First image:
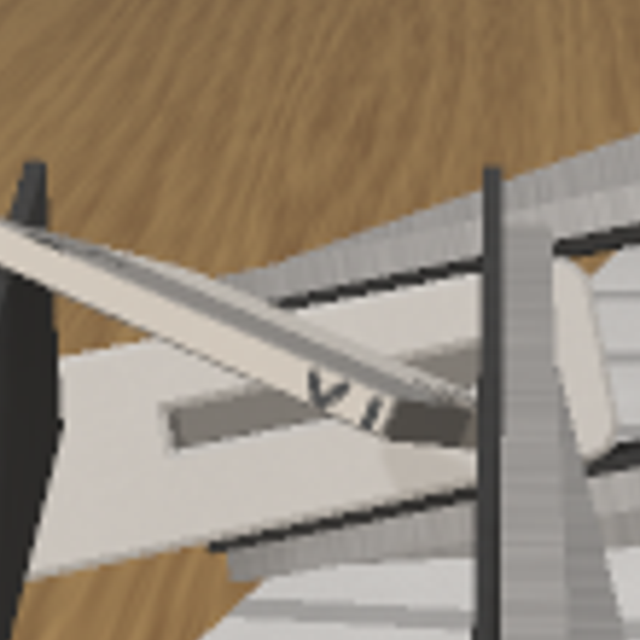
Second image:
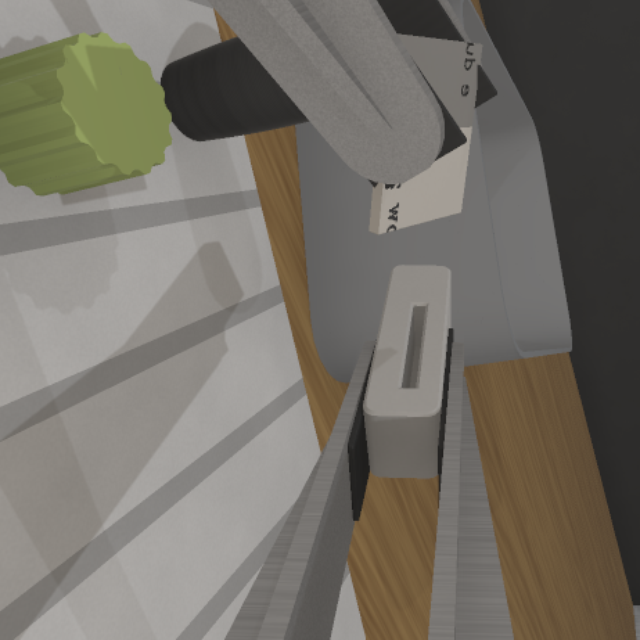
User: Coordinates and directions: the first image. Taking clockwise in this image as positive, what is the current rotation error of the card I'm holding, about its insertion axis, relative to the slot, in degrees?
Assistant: +34°

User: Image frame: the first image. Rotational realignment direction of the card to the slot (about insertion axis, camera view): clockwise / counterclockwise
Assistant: counterclockwise

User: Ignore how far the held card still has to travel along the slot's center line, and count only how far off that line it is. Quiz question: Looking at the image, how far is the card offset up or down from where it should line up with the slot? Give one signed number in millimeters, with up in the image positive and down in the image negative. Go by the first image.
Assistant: +2.2 mm

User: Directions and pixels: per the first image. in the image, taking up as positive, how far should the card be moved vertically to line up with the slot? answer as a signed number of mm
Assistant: -2.2 mm

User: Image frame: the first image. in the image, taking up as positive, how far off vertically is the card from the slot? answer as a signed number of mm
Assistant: +2.2 mm

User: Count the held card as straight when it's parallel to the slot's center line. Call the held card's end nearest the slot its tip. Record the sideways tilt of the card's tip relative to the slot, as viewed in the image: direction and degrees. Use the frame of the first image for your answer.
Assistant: Right, 17°

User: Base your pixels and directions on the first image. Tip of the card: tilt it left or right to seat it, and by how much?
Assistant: Left by 17°

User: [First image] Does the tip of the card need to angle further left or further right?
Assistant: Further left

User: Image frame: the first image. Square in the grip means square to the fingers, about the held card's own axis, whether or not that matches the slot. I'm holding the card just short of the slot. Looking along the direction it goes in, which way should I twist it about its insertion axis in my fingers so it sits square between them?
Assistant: Counterclockwise

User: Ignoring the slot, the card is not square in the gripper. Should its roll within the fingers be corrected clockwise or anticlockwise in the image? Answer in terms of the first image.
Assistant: Anticlockwise

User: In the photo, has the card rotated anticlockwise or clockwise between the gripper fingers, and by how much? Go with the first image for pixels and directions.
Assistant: It has rotated 22° clockwise between the fingers.

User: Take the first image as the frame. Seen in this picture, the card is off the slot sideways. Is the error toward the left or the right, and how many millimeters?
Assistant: Toward the right, 0.9 mm

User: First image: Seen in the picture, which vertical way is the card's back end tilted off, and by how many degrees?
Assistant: Up, 3°

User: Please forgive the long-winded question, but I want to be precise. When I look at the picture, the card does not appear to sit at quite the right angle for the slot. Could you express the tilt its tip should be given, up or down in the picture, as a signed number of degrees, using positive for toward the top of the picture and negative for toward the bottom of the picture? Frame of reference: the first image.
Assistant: +3°

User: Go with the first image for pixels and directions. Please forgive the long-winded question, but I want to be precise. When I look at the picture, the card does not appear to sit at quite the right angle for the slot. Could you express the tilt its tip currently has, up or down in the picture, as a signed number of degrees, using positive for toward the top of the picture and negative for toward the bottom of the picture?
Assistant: -3°
